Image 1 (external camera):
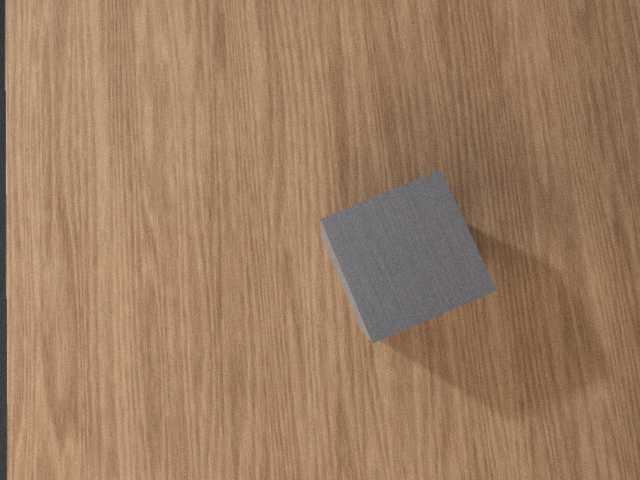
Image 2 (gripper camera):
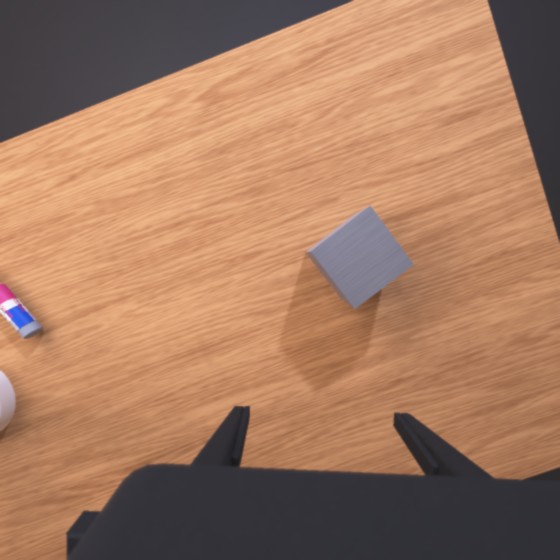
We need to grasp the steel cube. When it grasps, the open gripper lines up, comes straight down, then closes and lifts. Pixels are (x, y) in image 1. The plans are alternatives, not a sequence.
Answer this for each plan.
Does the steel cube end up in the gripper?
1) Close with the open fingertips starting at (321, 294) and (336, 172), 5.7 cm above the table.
No
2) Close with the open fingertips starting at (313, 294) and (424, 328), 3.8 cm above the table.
No
